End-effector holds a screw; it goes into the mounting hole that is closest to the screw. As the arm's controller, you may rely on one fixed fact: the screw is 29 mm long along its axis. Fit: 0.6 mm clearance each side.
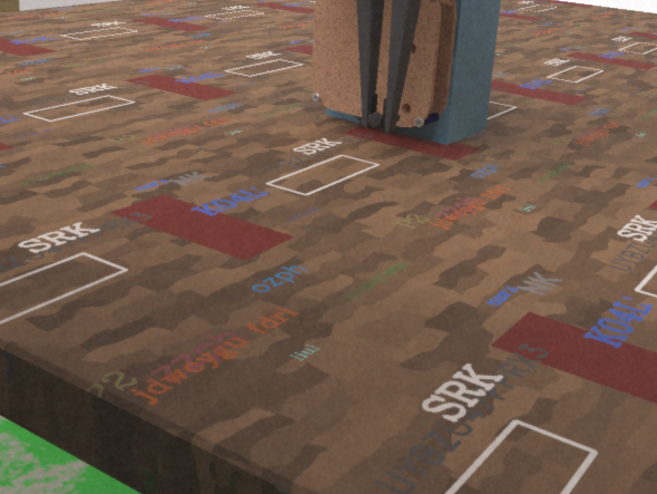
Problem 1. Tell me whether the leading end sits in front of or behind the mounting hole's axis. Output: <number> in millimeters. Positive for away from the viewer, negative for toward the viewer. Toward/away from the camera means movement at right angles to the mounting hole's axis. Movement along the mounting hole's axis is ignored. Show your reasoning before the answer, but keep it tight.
Leading end at [396, 117], mounting hole at [406, 108]
Gap along the axis ≈ 9.7 mm
Pushed straight in, it lands at [405, 114]
Its miss has a component of 2.8 px away from the viewer
Scale that way ≈ 1.43 px/mm
Offset = 2.8 / 1.43 = 2.0 mm
Final answer: 2.0
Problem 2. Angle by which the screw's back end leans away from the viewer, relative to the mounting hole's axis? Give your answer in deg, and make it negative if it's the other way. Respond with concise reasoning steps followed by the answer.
Leading end at [396, 117]
20 mm back along its center line: [381, 119]
If it were straight, that would be at [376, 123]
The difference has a component of 5.3 px toward the viewer
At about 1.46 px/mm, that's 5.3 / 1.46 = 3.6 mm
Its back end leans asin(3.6 / 20) = 10° that way, so its leading end points away from the viewer
Final answer: -10
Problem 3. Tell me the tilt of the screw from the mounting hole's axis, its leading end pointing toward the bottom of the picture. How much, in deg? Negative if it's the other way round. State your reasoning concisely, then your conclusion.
Leading end at [396, 117]
20 mm back along its center line: [381, 119]
If it were straight, that would be at [376, 123]
The difference has a component of 2.8 px toward the top of the picture
At about 1.8 px/mm, that's 2.8 / 1.8 = 1.6 mm
Its back end leans asin(1.6 / 20) = 5° that way, so its leading end points toward the bottom of the picture
Final answer: 5
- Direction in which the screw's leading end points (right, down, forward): [0.47, -0.10, 0.88]
